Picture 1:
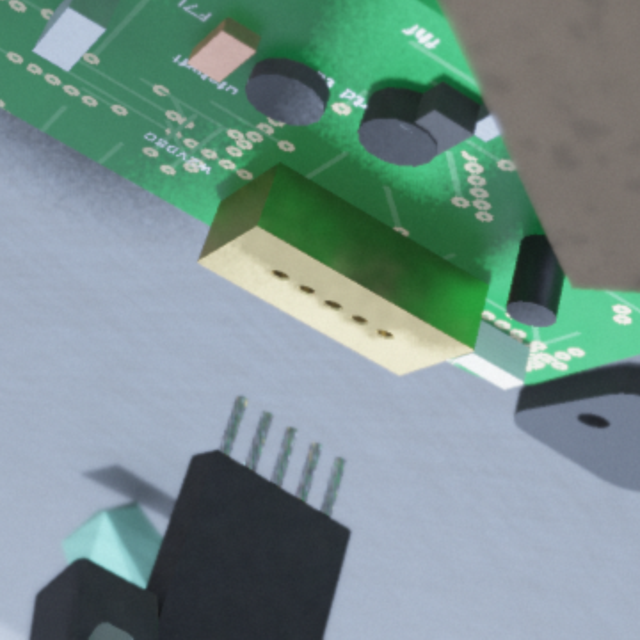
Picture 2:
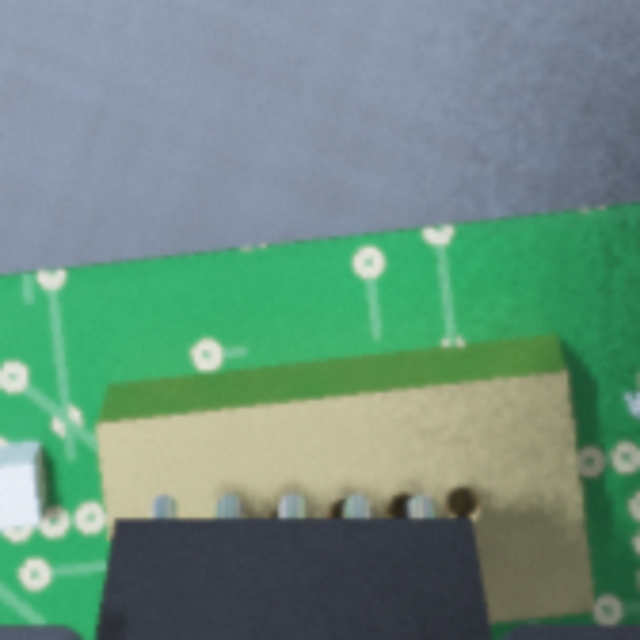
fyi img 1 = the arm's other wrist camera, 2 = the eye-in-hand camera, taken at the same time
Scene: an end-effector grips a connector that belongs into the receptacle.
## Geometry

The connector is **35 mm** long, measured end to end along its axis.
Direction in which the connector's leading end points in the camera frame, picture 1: [0.31, -0.76, 0.56]
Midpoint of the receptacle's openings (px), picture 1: [332, 305]
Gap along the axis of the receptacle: 12.7 mm
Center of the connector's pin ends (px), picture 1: [292, 429]
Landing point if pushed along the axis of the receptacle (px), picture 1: [324, 325]
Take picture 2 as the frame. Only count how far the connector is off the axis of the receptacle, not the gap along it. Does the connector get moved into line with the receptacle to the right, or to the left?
right
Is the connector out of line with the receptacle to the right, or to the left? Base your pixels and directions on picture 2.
left
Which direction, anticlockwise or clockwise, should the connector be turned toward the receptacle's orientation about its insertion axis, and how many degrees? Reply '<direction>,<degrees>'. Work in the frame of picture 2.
anticlockwise,6.7
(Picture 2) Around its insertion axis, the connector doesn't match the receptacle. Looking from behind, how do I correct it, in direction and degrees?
Counter-clockwise by 6.7°
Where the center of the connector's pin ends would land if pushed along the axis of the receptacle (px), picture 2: [297, 432]
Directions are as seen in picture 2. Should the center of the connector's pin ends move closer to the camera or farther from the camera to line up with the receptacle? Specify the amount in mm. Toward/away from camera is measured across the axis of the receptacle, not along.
4.8 mm farther
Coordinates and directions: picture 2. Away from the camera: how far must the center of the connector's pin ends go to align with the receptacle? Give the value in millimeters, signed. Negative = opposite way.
4.8
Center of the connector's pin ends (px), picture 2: [293, 506]
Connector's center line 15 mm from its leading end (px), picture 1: [250, 565]
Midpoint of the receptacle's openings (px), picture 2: [345, 517]
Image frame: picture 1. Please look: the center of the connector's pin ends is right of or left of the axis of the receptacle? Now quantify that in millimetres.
0.2 mm left
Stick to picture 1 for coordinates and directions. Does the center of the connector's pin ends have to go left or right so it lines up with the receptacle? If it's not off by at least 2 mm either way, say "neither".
neither
